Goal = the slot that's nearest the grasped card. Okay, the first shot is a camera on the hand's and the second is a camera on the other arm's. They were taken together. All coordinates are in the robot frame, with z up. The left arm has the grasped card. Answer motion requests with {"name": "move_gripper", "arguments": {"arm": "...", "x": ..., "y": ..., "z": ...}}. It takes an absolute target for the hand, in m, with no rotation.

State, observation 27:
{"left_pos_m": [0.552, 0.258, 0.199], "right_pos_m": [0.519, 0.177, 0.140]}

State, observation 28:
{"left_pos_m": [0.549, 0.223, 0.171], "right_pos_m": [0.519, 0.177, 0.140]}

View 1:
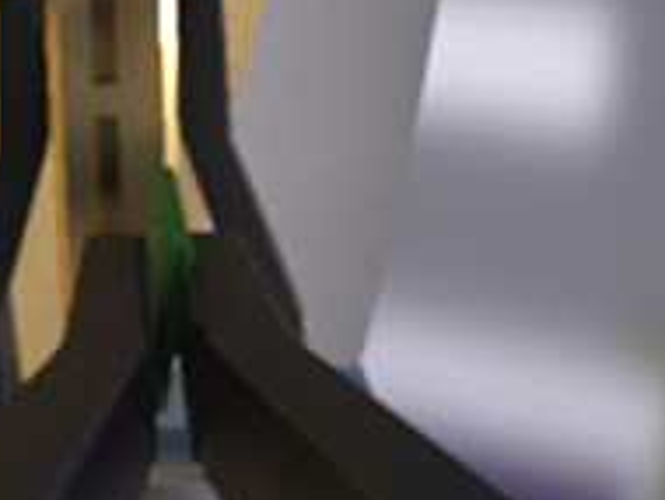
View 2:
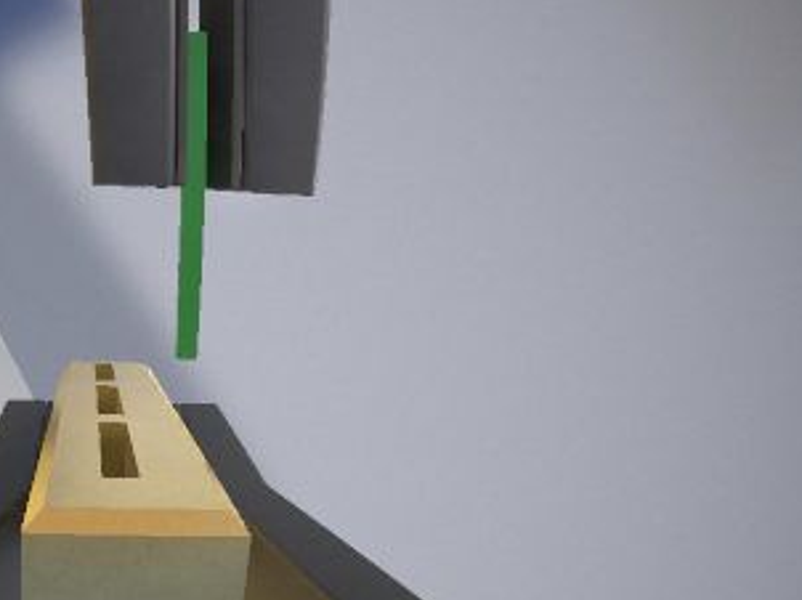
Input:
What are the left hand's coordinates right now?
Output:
[0.549, 0.223, 0.171]
